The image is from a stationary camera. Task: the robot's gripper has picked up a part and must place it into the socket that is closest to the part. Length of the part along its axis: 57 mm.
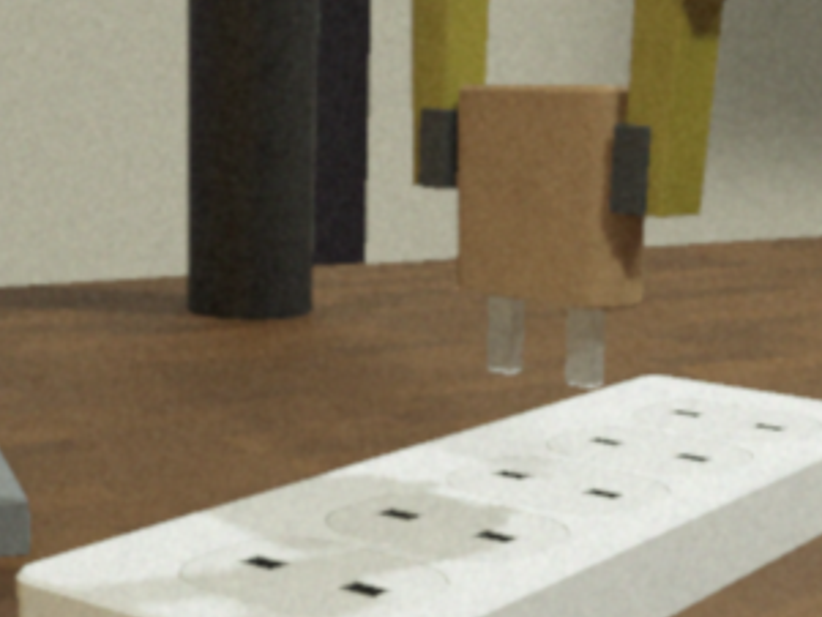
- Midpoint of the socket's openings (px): (556,484)
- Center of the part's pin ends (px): (543,377)
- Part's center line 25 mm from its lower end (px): (547,252)
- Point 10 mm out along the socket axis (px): (559,437)
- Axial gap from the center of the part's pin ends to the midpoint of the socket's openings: 23.1 mm
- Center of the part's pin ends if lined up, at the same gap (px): (562,374)
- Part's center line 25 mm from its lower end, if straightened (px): (549,253)
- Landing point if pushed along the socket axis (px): (538,488)
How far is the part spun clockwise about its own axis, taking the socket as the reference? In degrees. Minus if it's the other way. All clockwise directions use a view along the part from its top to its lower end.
12.4
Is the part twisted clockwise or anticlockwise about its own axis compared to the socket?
Clockwise
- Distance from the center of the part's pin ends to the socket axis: 5.6 mm
